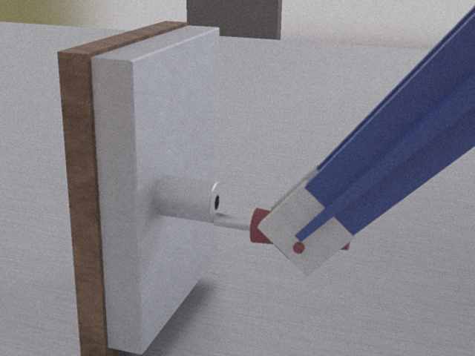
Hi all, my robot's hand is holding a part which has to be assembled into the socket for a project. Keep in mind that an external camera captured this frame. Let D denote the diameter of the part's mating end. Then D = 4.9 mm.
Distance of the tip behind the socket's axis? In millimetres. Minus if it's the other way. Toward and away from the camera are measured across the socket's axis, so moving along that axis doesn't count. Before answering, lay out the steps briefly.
Tip at (215, 219), socket at (216, 202)
Gap along the axis ≈ 0.2 mm
Pushed straight in, it lands at (215, 218)
Its miss has a component of 0.6 px away from the viewer
Scale that way ≈ 0.84 px/mm
Offset = 0.6 / 0.84 = 0.7 mm
=> +0.7
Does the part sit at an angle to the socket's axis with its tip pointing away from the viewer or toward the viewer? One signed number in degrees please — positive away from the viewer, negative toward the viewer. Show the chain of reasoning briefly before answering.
If it were straight, the part would be seen about 72° from end-on
It's seen about 71° from end-on
Its rear end leans 72 - 71 = 1° toward the viewer, so its tip points away from the viewer
=> +1
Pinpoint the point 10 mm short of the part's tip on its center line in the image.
(242, 223)
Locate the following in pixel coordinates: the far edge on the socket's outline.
(219, 202)
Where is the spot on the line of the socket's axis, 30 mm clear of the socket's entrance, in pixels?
(298, 214)
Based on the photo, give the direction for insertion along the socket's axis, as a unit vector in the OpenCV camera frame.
[-0.95, -0.12, 0.29]
